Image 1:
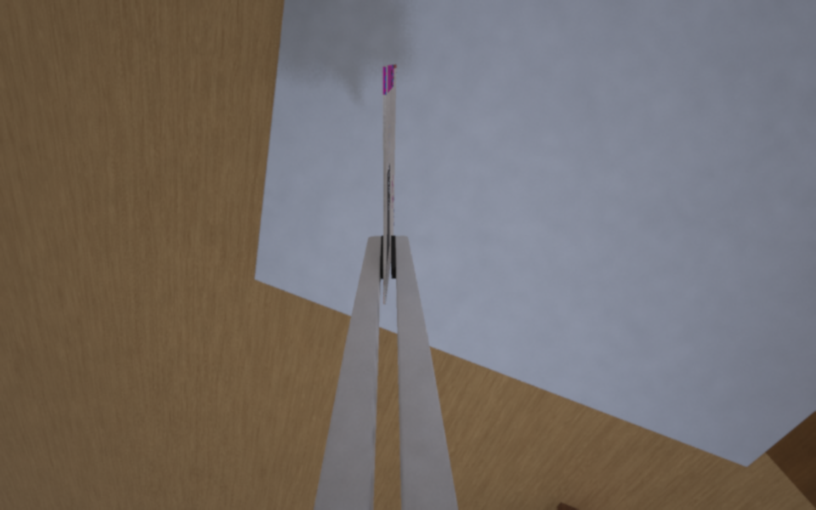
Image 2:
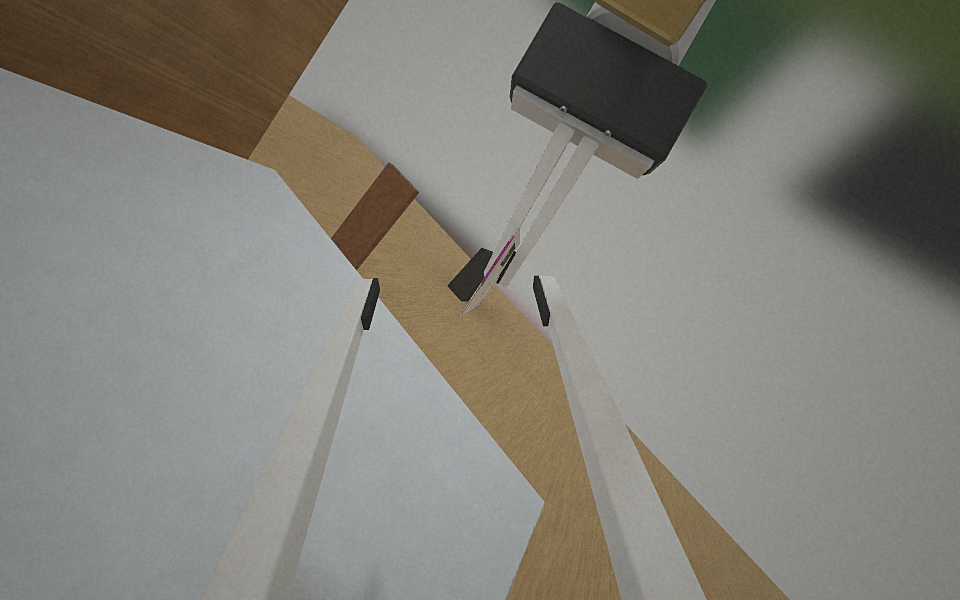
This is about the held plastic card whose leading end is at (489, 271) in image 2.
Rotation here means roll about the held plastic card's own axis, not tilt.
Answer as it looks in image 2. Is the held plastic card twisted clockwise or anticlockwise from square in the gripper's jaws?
clockwise

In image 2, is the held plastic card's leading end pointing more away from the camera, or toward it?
toward
